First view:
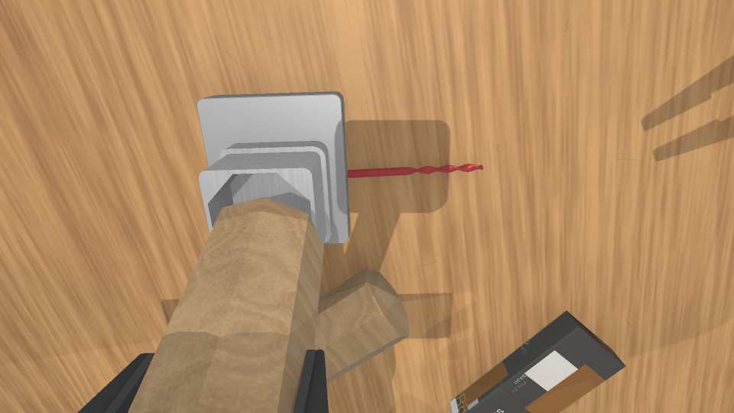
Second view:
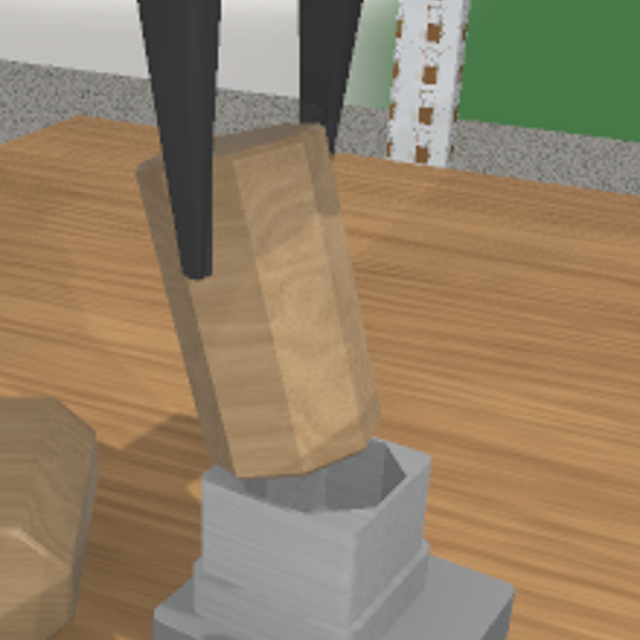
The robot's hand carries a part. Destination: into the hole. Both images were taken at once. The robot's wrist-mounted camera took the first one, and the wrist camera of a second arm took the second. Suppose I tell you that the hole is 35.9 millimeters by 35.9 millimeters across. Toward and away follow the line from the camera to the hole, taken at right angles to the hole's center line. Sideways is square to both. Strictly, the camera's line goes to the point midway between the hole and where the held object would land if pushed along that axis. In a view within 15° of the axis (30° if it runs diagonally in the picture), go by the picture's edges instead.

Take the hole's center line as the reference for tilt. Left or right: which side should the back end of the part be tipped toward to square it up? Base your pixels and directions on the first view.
Left
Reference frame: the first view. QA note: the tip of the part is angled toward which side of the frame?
Left
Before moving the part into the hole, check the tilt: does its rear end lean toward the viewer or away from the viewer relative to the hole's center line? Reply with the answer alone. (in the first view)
Away
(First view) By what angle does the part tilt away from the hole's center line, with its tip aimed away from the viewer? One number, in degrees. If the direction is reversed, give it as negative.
-13
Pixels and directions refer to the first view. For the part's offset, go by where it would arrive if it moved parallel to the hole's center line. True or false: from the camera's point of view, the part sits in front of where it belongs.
False
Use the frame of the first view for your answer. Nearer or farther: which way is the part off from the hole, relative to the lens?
Farther
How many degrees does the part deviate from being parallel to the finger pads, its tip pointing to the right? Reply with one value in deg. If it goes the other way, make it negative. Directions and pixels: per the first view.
-1
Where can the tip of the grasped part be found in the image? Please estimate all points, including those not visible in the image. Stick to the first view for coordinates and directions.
[268, 239]
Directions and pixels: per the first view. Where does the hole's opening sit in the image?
[261, 221]
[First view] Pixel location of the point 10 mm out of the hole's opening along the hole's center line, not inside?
[253, 234]
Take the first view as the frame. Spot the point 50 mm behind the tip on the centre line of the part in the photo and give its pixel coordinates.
[229, 380]
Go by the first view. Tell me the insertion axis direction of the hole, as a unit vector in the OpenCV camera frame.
[0.01, -0.37, 0.93]
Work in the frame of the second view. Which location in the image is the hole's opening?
[319, 466]
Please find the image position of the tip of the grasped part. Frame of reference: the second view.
[296, 444]
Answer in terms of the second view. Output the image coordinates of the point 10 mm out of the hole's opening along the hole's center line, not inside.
[321, 427]
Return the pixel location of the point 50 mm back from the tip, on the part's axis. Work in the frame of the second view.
[245, 220]
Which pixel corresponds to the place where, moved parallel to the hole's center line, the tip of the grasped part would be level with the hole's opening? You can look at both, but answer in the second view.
[295, 467]
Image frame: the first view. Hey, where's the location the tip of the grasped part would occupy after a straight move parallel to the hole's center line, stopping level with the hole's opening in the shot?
[272, 232]
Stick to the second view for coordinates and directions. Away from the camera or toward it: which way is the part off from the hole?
toward
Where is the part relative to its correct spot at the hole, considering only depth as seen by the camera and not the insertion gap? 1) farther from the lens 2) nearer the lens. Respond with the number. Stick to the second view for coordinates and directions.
2
